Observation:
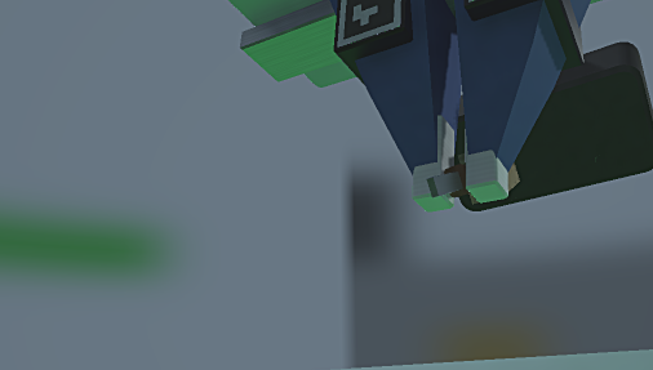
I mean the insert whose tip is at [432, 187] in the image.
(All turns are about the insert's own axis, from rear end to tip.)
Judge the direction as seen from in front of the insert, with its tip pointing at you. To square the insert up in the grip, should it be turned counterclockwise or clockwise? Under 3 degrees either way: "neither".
clockwise
